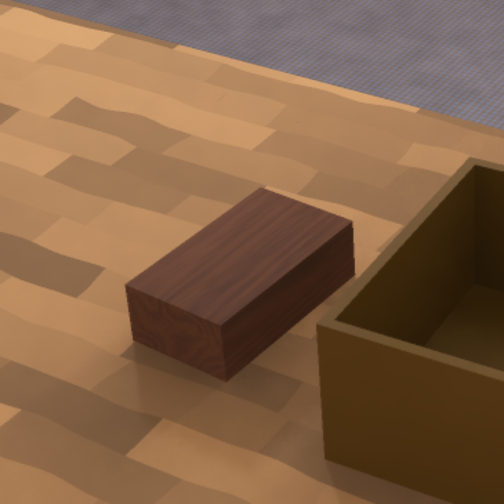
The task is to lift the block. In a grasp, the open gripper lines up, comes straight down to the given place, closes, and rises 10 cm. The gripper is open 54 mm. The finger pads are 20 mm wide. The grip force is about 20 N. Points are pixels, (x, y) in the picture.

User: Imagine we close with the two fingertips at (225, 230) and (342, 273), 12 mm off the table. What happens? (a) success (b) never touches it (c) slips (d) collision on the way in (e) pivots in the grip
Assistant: a
